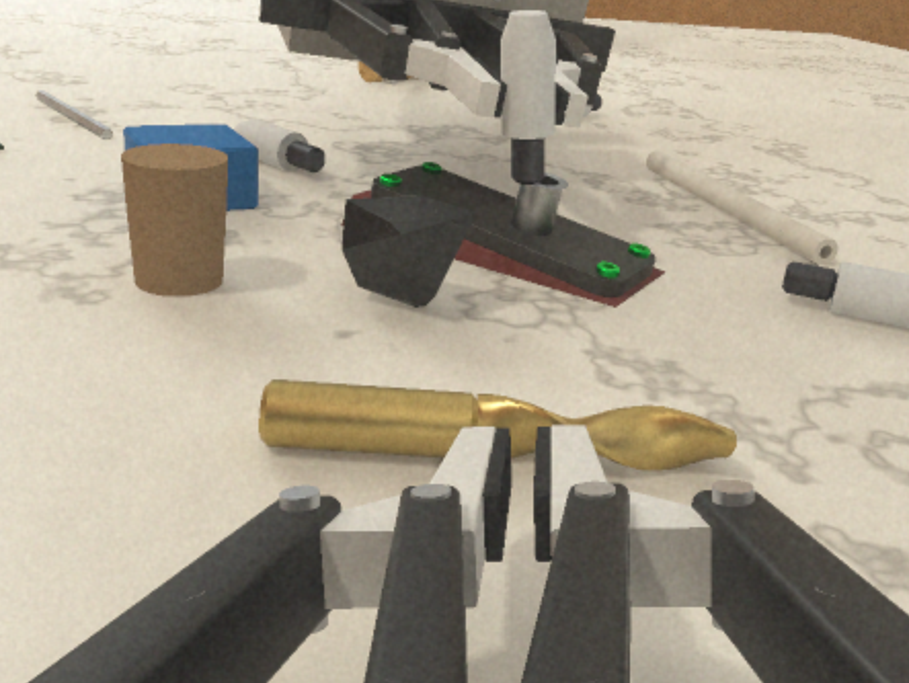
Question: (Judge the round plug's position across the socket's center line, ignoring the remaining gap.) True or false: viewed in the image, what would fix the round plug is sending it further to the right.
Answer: True
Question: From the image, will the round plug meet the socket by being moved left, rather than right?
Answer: No
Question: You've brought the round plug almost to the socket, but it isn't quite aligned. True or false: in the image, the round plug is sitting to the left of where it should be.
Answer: True
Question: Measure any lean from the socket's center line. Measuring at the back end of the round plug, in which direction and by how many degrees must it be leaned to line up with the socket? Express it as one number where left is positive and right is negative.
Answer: -12°
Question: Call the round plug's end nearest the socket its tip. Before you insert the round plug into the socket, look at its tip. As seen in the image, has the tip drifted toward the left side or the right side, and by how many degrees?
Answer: The right side, 12 degrees
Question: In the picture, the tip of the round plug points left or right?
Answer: right
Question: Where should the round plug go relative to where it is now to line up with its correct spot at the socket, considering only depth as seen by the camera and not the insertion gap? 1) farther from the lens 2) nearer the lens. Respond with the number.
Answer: 1
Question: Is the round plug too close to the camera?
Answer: Yes.
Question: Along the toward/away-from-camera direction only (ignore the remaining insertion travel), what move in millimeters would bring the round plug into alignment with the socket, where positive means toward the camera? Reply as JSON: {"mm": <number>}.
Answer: {"mm": -10.8}
